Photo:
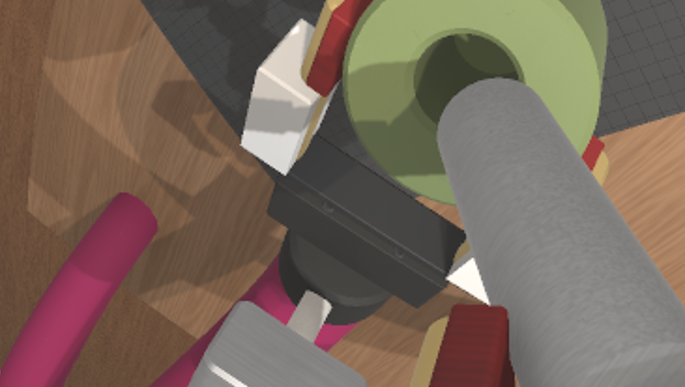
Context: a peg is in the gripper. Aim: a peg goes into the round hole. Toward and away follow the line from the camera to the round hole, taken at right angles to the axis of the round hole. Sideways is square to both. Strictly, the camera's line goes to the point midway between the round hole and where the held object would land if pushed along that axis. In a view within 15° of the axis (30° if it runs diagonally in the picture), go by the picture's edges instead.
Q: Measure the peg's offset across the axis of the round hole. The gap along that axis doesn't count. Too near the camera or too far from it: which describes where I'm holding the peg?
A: Too far from it.

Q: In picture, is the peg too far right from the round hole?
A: Yes

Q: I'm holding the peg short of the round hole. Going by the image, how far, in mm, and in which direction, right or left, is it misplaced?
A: 11.7 mm, right

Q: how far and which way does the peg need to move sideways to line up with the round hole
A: 11.7 mm left

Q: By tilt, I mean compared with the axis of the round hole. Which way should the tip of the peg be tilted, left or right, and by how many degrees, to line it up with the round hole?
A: Right, 19.2 degrees

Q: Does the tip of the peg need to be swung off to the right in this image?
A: Yes.
